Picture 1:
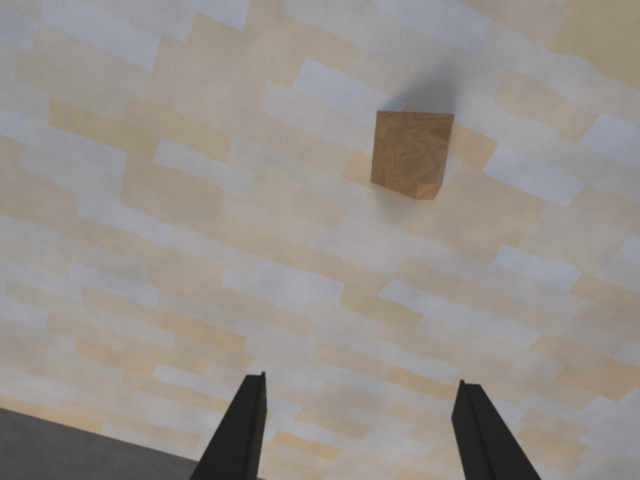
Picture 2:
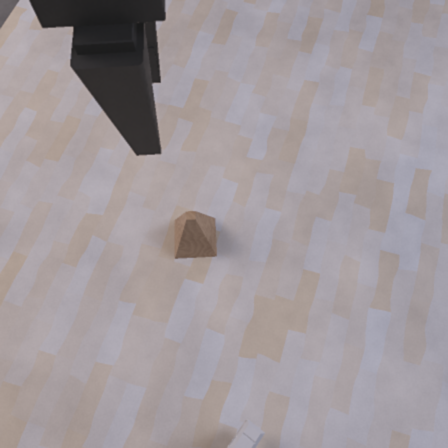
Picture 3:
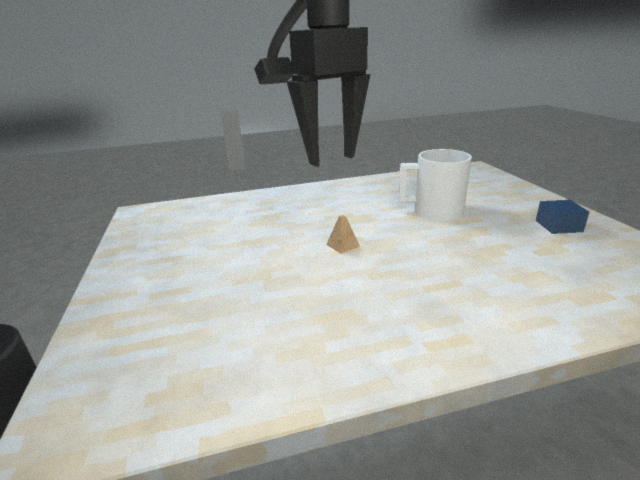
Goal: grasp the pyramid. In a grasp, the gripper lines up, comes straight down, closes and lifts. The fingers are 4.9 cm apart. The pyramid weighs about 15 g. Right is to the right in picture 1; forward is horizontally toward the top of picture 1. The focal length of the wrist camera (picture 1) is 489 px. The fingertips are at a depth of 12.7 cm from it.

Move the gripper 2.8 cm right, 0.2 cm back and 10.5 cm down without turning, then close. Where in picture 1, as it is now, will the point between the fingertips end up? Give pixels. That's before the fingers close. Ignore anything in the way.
[414, 213]

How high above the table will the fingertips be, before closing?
3.0 cm

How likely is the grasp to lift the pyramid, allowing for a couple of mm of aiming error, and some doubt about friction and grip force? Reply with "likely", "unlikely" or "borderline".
unlikely

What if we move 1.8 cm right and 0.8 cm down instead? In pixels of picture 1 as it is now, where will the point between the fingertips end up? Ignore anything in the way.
[427, 374]

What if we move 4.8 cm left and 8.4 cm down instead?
[235, 230]

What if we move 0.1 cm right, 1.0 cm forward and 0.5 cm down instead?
[365, 351]

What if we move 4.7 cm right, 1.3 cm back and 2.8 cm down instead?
[501, 356]
